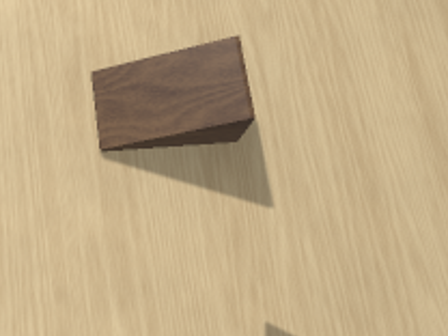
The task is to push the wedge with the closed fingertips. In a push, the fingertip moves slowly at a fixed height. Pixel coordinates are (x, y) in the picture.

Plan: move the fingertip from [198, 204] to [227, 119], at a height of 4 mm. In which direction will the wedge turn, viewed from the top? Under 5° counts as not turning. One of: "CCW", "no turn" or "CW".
CCW
